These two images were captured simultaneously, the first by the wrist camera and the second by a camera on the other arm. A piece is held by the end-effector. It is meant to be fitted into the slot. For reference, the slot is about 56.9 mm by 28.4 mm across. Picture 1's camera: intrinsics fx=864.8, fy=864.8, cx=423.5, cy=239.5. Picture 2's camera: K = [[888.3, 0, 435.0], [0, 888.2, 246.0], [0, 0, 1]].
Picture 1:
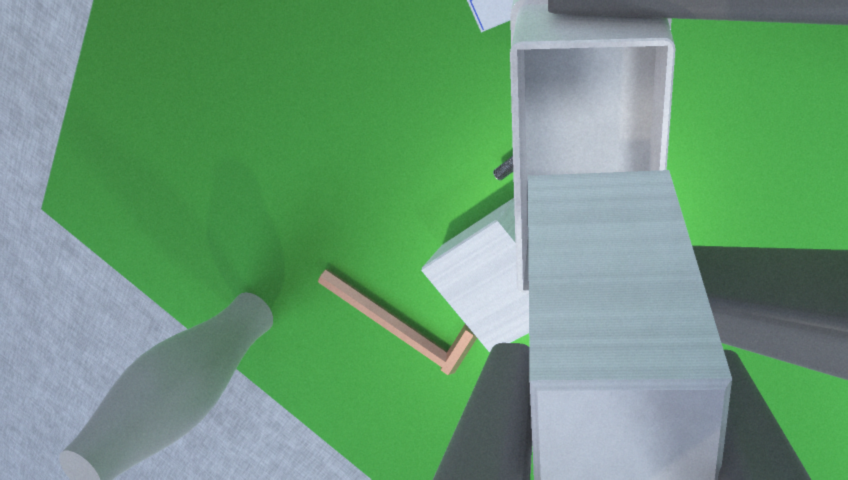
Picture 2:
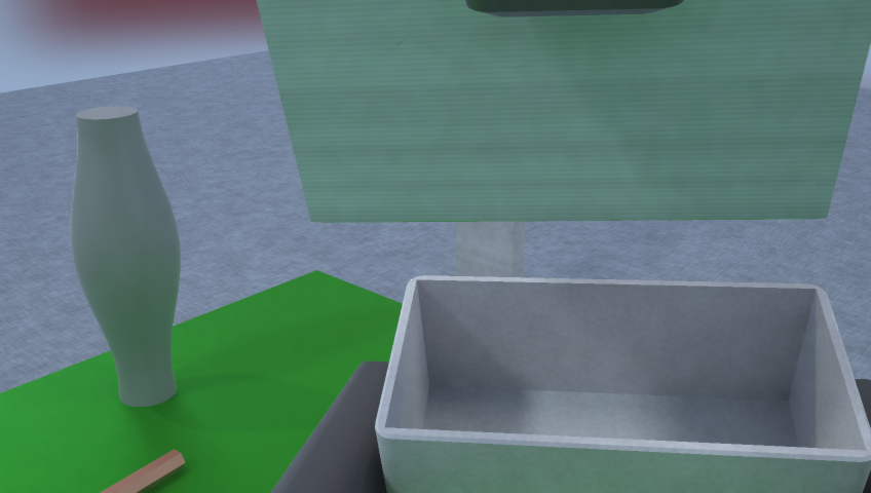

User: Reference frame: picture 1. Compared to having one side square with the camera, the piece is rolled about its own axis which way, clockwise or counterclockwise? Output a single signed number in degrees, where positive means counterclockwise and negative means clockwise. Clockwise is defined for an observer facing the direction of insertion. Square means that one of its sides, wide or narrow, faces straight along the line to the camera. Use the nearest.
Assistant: -6
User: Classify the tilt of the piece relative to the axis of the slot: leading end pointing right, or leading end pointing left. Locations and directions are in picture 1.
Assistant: Left
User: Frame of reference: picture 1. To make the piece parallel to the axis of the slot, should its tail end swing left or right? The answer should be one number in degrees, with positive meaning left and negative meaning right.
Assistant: 3
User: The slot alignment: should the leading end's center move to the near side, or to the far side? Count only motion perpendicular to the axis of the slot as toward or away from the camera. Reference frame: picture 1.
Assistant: Near side
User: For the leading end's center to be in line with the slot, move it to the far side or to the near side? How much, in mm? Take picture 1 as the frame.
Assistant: Near side, 7.3 mm
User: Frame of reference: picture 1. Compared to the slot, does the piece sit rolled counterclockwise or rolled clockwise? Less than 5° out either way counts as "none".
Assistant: none
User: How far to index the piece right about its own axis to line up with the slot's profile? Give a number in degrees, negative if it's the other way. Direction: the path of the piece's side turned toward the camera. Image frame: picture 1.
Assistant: 1
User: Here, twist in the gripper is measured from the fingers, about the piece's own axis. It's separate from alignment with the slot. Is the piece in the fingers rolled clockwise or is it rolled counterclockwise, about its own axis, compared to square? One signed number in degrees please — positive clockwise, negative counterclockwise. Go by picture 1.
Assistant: -1
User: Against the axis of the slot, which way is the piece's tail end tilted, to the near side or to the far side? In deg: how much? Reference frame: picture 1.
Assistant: Far side, 1°
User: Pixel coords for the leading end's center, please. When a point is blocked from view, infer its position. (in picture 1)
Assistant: [596, 295]
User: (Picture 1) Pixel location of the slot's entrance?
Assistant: [588, 179]
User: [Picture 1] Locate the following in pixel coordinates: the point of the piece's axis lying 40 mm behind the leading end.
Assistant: [615, 460]
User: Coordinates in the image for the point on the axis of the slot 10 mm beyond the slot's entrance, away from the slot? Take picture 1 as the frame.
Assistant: [589, 203]
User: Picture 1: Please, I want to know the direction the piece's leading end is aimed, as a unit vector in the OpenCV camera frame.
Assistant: [0.10, -0.54, 0.84]
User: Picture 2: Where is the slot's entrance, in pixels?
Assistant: [612, 354]
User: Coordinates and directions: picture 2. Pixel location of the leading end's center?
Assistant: [558, 159]
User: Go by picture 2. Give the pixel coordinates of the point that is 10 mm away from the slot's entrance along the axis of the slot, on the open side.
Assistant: [616, 298]
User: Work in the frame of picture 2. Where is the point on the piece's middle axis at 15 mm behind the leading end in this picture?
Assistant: [557, 38]
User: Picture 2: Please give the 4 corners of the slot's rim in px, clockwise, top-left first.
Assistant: [416, 279], [816, 288], [866, 450], [384, 427]
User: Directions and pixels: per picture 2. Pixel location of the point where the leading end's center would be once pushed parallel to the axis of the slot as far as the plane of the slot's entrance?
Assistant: [557, 358]
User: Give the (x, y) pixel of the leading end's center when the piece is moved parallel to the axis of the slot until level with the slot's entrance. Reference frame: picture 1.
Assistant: [593, 210]
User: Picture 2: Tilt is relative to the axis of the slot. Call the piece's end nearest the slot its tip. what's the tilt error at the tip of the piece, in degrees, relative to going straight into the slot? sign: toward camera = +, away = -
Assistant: -3°
